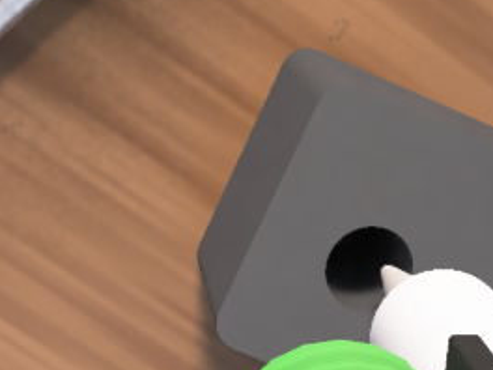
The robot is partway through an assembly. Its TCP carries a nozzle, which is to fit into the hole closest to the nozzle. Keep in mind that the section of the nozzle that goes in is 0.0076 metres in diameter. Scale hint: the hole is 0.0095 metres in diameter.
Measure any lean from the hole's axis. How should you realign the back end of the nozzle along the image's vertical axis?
Tilt it down

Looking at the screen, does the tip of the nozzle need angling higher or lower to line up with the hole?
Higher

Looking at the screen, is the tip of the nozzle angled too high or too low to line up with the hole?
Too low

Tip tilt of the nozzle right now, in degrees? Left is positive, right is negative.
-2°

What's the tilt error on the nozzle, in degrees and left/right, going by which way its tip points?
2° right

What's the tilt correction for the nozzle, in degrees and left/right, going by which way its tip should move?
2° left

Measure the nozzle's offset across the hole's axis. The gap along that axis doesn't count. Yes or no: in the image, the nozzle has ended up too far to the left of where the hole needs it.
No

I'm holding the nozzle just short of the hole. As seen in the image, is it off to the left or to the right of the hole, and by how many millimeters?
To the right, 2 mm
